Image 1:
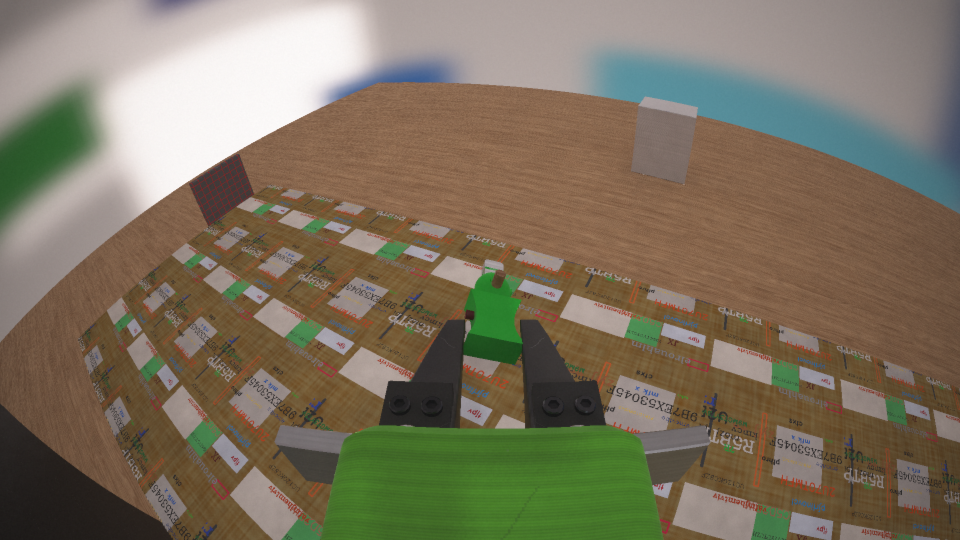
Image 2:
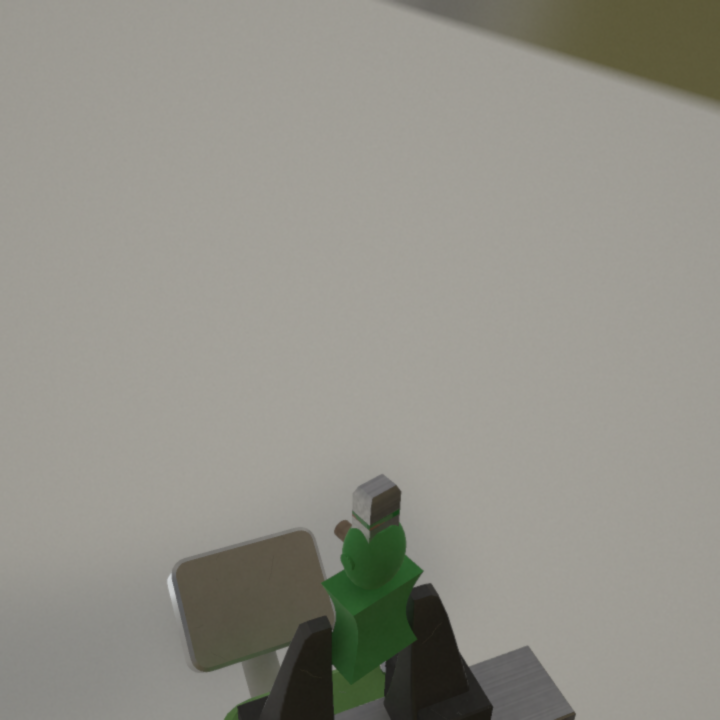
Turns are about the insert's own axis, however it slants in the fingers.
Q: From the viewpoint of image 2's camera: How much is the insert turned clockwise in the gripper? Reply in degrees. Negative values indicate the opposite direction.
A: -17
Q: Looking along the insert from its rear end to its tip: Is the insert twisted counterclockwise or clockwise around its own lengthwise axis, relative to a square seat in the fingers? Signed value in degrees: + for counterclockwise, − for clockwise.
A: -17
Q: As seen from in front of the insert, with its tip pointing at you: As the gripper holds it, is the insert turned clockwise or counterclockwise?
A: Counterclockwise
